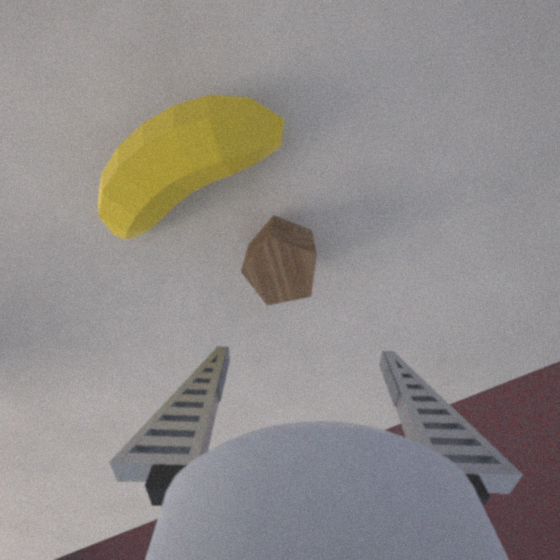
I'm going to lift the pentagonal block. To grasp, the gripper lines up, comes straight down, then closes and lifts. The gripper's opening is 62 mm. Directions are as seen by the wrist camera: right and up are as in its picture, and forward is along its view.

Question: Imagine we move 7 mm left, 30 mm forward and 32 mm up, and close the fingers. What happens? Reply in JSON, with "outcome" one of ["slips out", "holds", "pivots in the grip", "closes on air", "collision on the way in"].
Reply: {"outcome": "holds"}

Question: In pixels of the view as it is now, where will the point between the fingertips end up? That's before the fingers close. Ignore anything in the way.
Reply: [285, 277]
